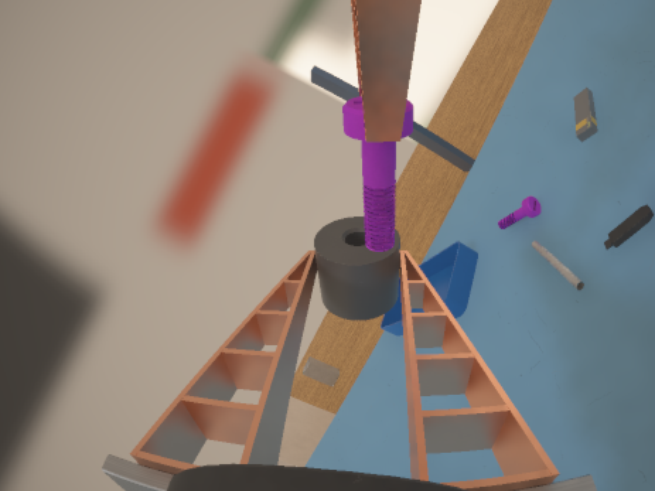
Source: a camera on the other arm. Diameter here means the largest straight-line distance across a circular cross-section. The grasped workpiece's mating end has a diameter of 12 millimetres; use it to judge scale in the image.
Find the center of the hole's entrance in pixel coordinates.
(358, 236)
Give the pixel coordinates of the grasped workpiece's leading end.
(380, 243)
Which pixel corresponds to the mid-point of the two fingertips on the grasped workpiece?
(378, 127)
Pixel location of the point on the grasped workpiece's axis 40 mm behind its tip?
(378, 149)
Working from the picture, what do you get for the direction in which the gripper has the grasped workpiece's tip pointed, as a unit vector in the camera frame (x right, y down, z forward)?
[0.01, 0.78, 0.62]
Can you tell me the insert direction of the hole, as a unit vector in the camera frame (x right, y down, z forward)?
[0.00, 0.82, 0.58]
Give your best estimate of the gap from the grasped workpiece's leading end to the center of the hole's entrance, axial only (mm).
12.0 mm
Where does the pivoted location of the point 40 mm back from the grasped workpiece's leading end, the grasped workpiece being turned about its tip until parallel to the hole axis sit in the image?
(379, 147)
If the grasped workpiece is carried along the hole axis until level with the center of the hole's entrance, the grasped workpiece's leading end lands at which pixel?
(380, 267)
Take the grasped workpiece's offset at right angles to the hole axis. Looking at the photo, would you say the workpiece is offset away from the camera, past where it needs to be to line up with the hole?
No
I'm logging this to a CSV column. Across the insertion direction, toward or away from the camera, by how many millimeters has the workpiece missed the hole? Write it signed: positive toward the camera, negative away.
23.5
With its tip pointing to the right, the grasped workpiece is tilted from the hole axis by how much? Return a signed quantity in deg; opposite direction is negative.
+1
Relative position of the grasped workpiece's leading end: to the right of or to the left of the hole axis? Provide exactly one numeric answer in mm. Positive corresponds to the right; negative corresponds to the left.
+9.3
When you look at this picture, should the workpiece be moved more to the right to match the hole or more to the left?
left
